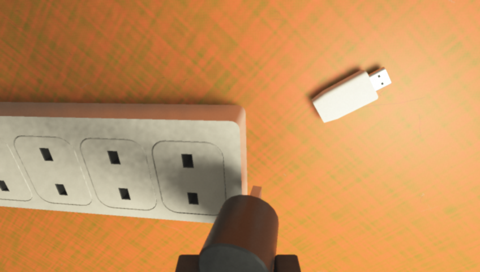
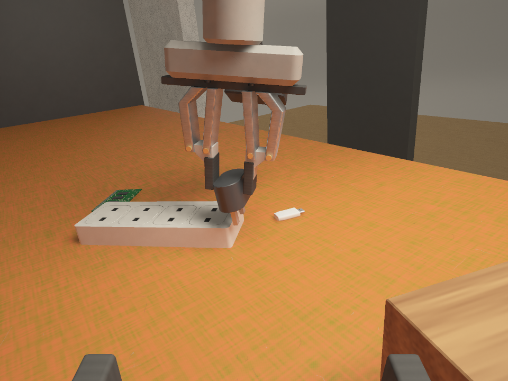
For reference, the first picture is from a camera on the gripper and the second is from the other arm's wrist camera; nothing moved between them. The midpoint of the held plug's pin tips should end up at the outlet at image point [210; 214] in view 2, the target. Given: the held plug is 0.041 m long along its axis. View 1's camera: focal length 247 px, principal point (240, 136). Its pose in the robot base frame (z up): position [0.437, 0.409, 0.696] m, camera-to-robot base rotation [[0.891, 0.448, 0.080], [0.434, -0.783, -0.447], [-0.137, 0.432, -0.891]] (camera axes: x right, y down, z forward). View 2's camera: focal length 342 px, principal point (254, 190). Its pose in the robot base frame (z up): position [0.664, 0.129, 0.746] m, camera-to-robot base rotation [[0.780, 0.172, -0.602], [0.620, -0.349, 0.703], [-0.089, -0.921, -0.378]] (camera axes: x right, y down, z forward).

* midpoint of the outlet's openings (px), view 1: (190, 180)
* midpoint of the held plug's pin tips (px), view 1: (256, 209)
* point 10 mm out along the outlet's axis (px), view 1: (183, 193)
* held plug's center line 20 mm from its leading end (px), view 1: (247, 243)
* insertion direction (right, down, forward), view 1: [0.14, -0.43, 0.89]
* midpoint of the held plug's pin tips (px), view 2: (239, 218)
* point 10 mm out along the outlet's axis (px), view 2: (209, 205)
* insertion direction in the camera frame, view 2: [0.09, 0.92, 0.38]
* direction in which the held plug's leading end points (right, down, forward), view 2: [0.21, 0.91, 0.35]
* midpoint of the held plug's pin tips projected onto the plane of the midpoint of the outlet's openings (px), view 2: (240, 220)
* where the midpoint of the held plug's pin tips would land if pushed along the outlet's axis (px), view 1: (257, 205)

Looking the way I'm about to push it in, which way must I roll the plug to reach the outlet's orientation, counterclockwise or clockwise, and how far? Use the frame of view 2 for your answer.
Counterclockwise, 2.0°.

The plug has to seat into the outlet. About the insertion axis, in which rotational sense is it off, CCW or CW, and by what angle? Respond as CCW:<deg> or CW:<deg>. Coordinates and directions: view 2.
CW:2.0

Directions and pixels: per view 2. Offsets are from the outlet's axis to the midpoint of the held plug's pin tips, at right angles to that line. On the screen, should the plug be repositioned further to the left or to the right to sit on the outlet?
It should be repositioned further to the left.

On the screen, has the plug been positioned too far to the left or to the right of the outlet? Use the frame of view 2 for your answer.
It has been positioned too far to the right.

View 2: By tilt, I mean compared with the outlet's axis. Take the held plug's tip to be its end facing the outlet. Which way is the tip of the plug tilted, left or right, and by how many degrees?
Right, 6.5 degrees

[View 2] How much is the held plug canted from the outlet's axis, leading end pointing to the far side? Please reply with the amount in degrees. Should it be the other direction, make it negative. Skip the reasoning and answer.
-2.4

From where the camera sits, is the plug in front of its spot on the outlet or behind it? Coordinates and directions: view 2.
in front

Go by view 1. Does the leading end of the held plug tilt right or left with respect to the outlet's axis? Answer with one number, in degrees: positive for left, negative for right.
-6.6
